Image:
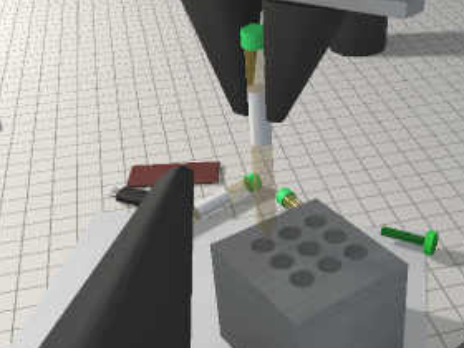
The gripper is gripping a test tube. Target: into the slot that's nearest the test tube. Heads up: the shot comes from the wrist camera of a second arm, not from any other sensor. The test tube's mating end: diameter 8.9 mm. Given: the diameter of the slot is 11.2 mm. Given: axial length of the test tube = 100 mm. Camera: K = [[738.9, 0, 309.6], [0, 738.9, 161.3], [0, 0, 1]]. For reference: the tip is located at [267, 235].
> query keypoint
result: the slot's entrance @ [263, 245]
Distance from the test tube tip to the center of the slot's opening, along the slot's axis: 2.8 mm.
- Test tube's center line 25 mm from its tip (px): [264, 189]
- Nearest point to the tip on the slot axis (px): [263, 240]
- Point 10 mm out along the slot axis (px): [262, 227]
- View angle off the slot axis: 53°
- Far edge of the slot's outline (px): [263, 238]
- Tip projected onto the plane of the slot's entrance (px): [267, 240]
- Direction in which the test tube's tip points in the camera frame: [0.02, 0.86, 0.51]
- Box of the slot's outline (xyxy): [251, 237, 275, 252]

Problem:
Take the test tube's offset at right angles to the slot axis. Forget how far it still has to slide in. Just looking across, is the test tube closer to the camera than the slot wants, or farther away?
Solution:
farther away

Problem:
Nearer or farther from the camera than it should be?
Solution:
farther
